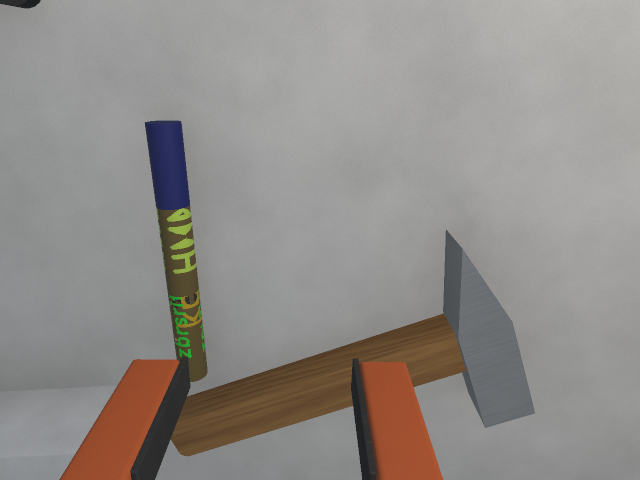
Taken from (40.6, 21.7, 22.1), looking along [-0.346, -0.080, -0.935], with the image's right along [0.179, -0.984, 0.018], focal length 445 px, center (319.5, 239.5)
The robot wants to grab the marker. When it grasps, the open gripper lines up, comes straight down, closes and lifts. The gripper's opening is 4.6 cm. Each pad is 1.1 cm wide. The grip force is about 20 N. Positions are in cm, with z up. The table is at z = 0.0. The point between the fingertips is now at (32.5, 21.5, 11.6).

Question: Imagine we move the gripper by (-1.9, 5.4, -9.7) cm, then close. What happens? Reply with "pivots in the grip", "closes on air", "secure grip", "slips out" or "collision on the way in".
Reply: closes on air

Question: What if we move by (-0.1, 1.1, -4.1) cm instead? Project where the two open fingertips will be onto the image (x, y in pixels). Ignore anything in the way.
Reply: (187, 300) and (312, 302)

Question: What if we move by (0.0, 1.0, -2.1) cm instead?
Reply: (175, 326) and (317, 328)

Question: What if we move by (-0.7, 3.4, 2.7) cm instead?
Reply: (4, 450) and (209, 451)

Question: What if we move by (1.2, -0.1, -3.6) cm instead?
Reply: (221, 277) and (352, 279)

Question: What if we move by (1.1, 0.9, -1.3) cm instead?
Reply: (172, 308) and (326, 310)

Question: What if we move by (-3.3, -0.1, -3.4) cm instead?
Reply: (208, 386) and (329, 387)
